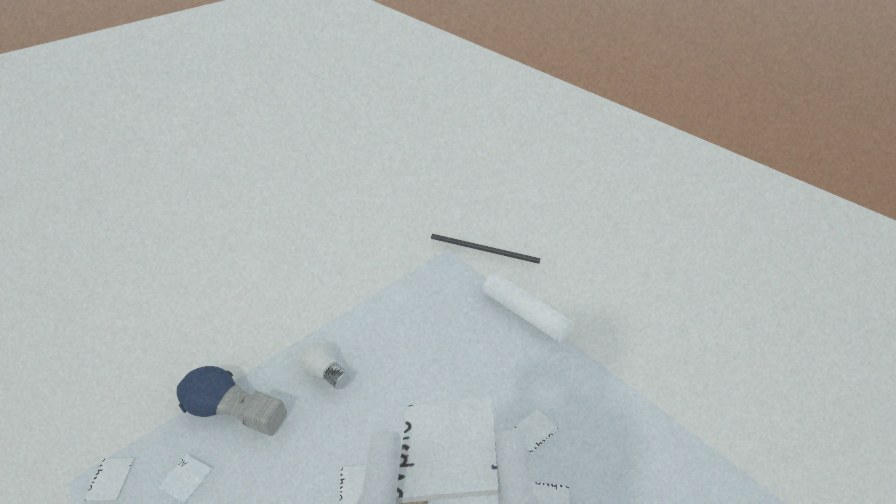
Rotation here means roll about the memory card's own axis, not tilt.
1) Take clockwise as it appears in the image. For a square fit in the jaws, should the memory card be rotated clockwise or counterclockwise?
Clockwise

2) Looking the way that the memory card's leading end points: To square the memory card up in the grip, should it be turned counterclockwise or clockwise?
Clockwise

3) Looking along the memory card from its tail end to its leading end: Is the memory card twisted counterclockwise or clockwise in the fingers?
Counterclockwise
